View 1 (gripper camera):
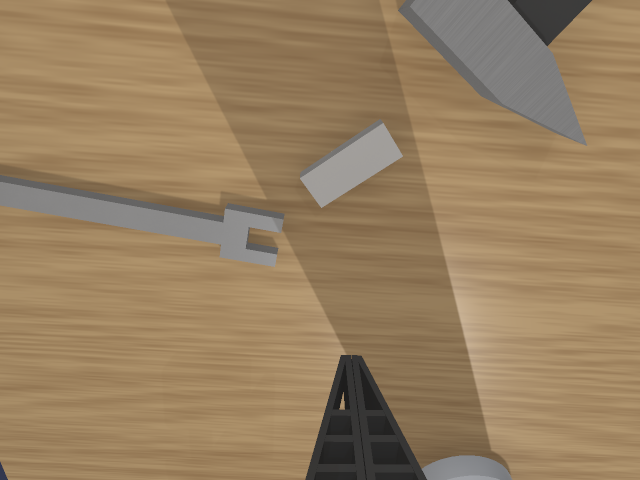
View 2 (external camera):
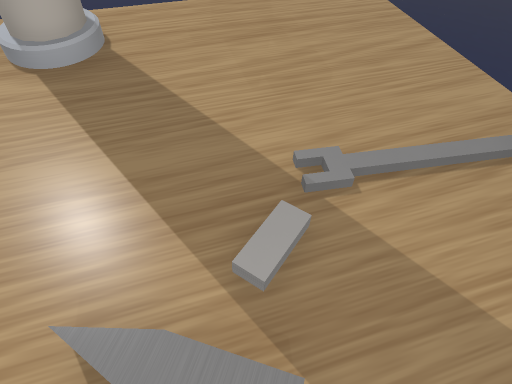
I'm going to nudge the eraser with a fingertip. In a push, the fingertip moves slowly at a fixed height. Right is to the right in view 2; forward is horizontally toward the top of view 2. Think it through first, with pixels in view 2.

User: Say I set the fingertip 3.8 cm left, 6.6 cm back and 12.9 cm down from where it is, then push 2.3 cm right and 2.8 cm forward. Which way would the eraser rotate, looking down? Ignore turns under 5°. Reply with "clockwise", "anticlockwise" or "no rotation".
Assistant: Center of mass: (273, 242)
Path: (198, 323) to (247, 271)
The line of the push goes through the center of mass.
That leaves almost no lever to turn it.
Answer: no rotation
